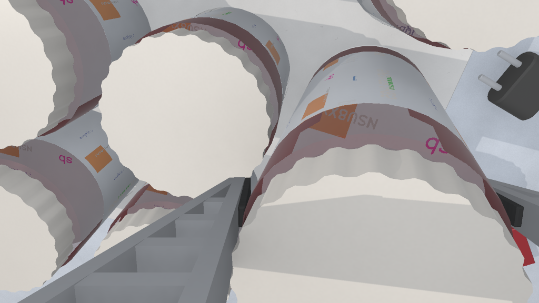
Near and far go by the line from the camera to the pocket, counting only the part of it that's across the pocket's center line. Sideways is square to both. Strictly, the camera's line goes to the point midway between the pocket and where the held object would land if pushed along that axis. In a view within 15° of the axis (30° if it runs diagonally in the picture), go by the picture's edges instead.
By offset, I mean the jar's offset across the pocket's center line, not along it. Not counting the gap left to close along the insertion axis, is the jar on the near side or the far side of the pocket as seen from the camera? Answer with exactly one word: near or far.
near

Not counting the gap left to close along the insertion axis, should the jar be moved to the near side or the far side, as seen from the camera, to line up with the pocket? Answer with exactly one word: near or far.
far

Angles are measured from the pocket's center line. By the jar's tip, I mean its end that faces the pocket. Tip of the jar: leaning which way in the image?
Right

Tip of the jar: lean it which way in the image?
Left

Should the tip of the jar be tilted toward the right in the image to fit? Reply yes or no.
no
